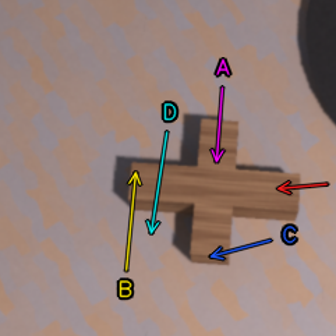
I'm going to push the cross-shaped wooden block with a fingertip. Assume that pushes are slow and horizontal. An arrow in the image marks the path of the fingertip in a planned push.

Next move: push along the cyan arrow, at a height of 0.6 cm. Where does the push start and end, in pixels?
From (166, 131) to (151, 232)

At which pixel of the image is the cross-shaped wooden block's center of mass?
(215, 192)

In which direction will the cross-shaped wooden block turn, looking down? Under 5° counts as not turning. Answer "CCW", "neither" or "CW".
CCW
